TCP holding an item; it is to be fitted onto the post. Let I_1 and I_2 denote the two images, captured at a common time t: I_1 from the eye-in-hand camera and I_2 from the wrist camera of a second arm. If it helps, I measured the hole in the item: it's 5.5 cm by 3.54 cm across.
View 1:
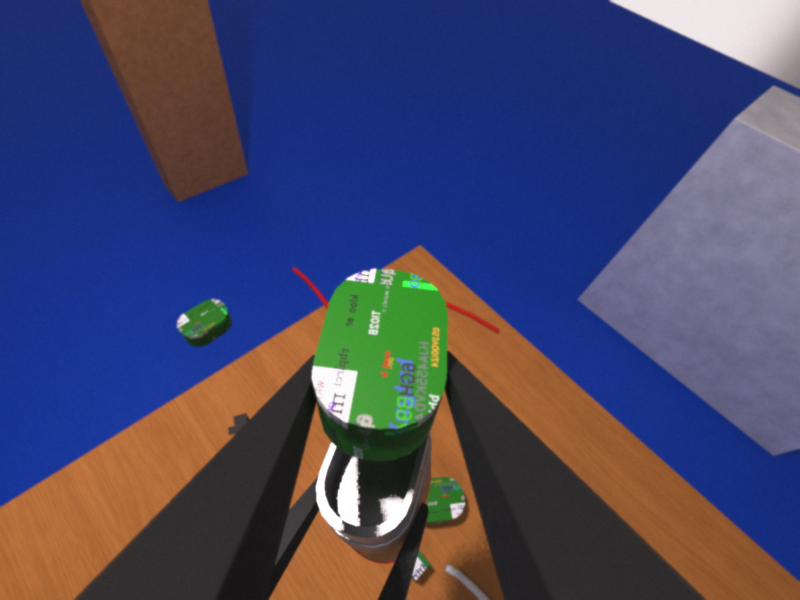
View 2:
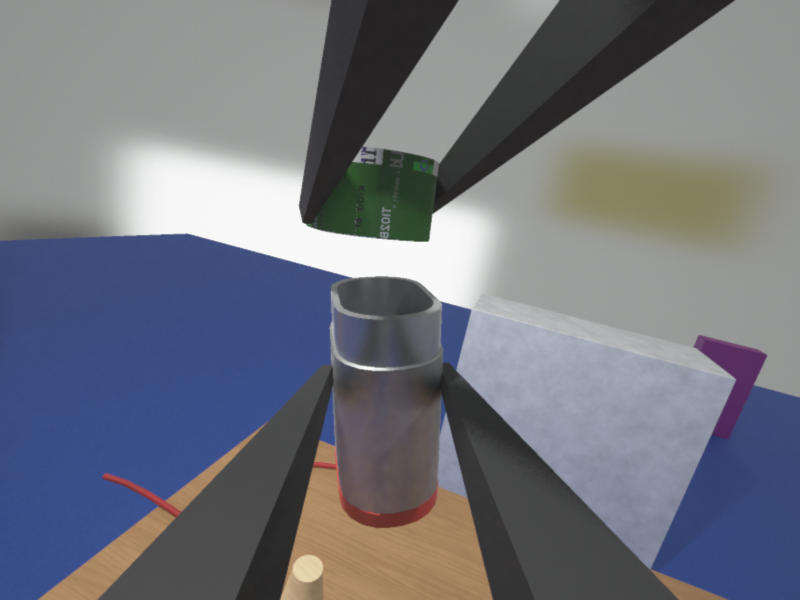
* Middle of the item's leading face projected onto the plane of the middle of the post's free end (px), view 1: [385, 399]
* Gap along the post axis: 18.6 mm
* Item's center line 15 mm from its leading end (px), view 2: [368, 193]
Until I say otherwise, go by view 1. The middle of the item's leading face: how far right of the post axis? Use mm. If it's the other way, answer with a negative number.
9.2
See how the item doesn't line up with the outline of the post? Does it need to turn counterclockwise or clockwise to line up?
clockwise
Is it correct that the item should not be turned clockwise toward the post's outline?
No
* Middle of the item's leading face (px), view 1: [381, 378]
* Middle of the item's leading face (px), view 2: [364, 233]
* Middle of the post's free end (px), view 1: [375, 454]
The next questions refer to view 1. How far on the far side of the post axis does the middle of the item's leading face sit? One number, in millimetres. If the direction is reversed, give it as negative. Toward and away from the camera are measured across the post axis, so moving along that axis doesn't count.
20.1
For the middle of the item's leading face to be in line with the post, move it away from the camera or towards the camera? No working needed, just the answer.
Towards
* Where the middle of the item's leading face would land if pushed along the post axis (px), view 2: [365, 279]
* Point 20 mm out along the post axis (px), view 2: [382, 236]
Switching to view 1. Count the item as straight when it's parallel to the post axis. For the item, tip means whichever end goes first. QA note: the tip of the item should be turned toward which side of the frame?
Right
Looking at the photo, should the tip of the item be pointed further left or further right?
It should be pointed further right.
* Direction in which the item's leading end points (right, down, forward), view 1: [-0.07, 0.64, 0.77]
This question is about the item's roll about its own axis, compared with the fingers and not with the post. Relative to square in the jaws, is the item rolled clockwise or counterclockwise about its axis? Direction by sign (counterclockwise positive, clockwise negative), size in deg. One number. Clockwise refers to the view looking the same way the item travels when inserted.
-8
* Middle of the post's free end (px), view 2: [382, 293]
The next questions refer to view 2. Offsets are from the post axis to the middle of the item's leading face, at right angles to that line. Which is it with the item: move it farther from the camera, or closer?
Move it closer to the camera, 21.2 mm.
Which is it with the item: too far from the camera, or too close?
Too far from the camera, 21.2 mm.
